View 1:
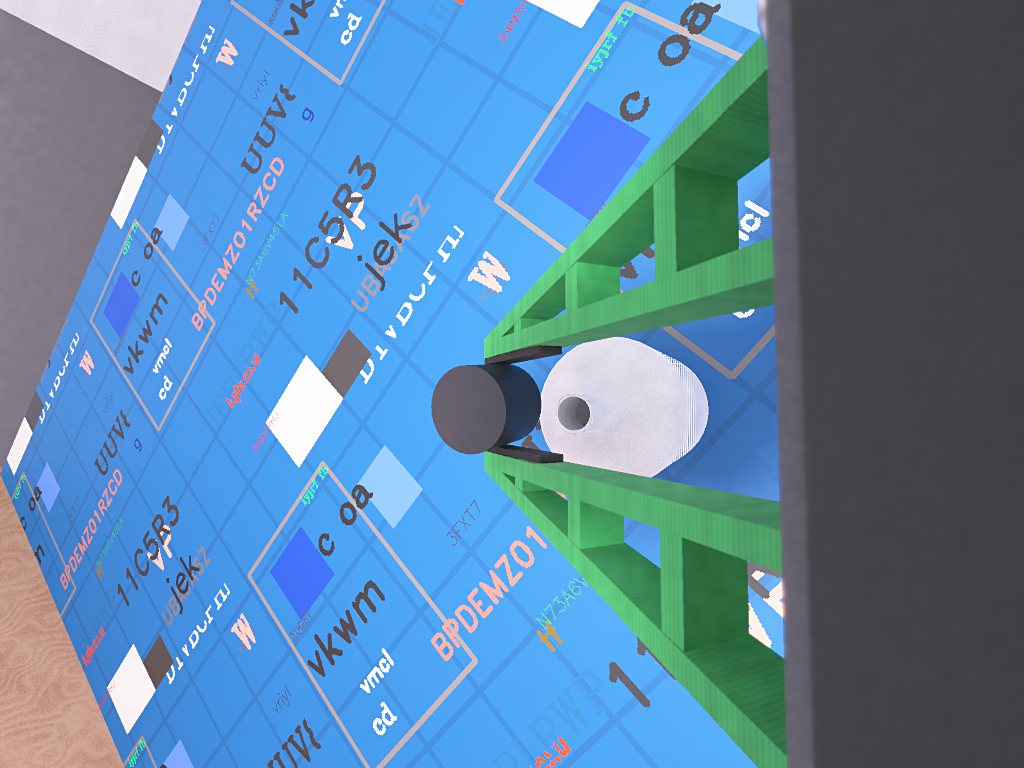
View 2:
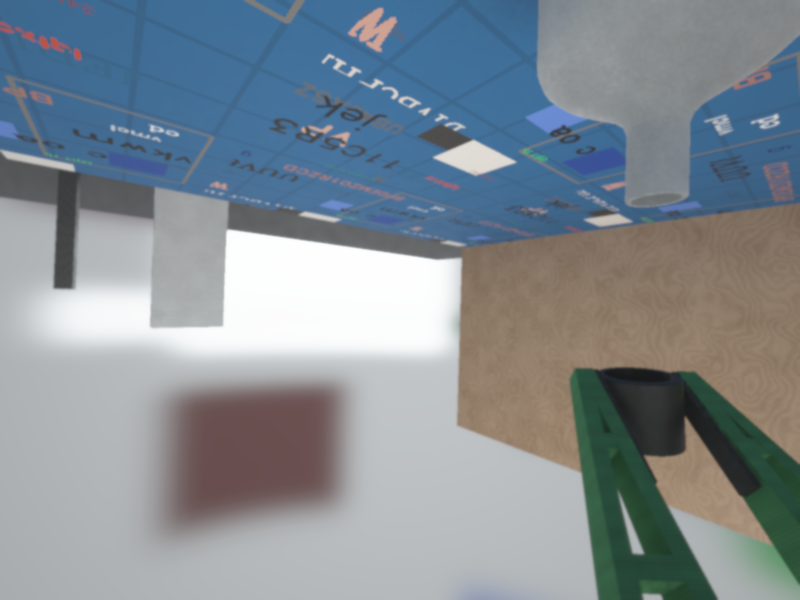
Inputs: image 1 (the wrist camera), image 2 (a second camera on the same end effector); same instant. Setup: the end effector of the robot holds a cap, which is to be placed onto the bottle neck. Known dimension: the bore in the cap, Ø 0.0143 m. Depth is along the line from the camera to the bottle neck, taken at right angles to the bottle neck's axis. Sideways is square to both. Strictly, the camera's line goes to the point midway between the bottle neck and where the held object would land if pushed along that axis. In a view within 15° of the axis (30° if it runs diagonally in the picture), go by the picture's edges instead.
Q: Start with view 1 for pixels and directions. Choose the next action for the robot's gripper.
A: Swing the cap's rear end 5° toward the top of the picture and 2° to the near side, pivoting on its leading end. Shift the cap 3 mm toward the bottom of the picture and 1 mm to the near side. Then slide it straight on.
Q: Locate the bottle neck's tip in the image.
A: [573, 413]
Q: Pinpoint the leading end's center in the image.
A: [506, 402]
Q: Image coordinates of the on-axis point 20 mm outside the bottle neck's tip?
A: [548, 414]
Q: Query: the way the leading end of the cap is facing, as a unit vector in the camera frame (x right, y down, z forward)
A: [0.48, -0.05, 0.88]
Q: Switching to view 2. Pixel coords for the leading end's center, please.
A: [636, 374]
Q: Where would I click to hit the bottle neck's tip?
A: [655, 200]
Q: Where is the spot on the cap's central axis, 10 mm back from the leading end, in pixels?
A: [638, 414]
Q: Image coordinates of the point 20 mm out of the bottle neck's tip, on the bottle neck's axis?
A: [653, 280]
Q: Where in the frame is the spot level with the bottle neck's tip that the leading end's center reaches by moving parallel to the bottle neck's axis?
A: [640, 200]
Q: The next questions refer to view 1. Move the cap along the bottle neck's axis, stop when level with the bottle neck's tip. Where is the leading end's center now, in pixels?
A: [571, 402]
